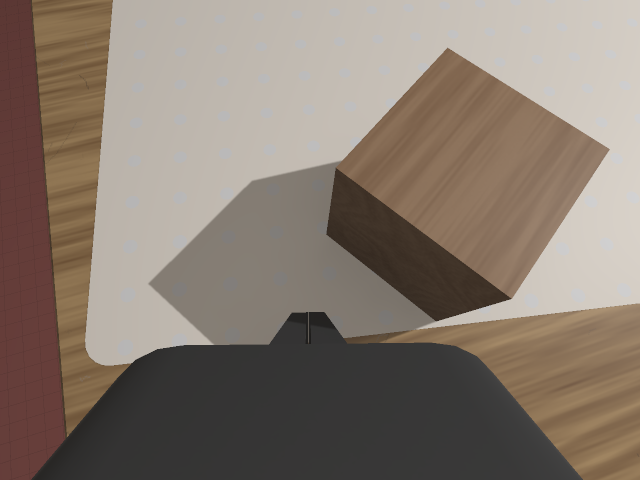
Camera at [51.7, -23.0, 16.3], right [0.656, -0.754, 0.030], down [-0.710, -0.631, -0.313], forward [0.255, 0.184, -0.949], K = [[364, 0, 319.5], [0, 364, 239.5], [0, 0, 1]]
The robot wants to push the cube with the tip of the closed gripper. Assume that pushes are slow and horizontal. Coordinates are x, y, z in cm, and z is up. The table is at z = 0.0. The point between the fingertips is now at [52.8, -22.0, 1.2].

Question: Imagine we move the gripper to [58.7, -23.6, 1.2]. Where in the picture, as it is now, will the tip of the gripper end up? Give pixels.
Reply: [423, 242]

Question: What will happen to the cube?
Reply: It slides, and turns counterclockwise by about 15° (seen from above).
